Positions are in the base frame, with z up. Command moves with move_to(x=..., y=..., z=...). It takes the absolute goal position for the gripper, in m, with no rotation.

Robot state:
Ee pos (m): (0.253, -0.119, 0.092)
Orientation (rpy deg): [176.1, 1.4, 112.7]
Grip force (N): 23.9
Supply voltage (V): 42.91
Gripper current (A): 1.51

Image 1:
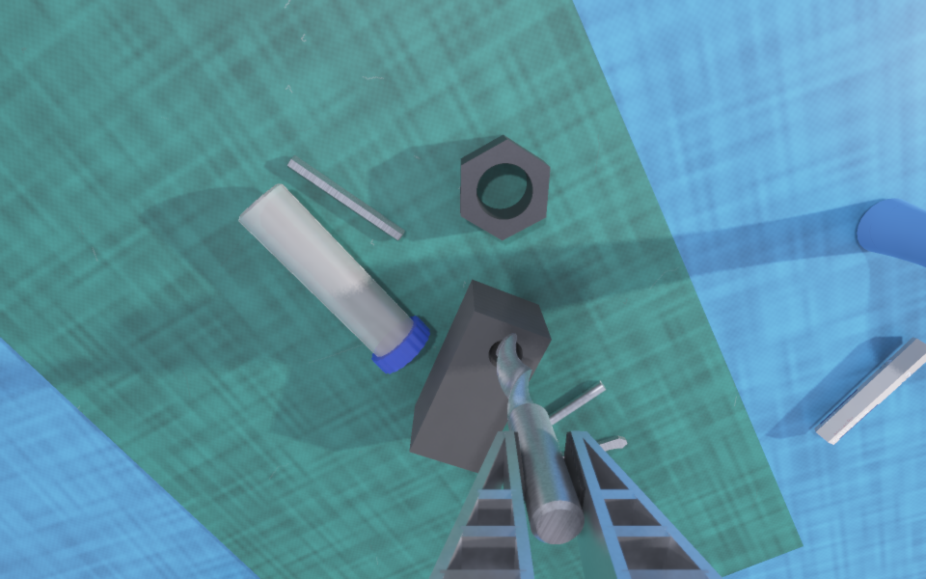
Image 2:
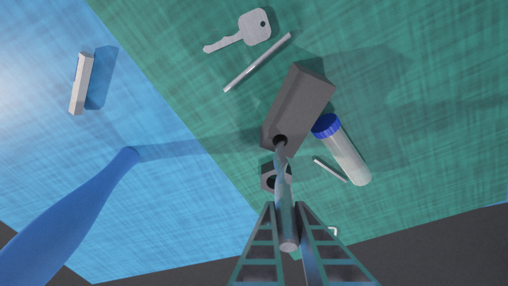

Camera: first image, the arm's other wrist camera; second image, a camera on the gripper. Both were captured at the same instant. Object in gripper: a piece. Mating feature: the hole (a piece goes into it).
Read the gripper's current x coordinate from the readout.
0.253 m
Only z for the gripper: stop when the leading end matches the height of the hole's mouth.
move_to(x=0.253, y=-0.119, z=0.091)
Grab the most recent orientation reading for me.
[176.1, 1.4, 112.7]
